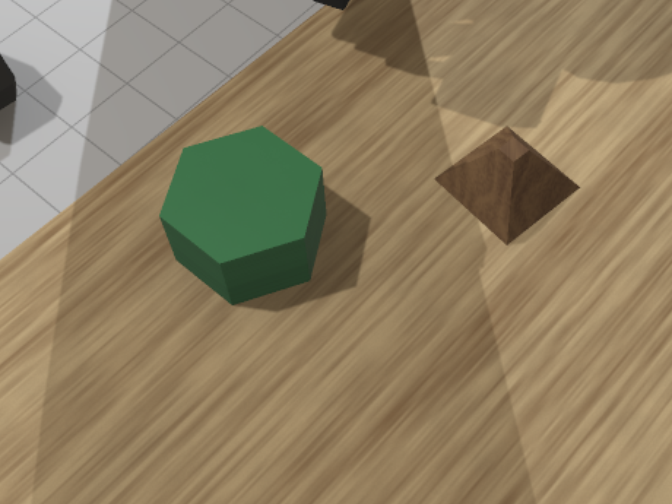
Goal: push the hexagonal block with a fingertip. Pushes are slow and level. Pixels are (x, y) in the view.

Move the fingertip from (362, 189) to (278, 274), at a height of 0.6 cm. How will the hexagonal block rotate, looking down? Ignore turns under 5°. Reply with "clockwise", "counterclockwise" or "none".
clockwise
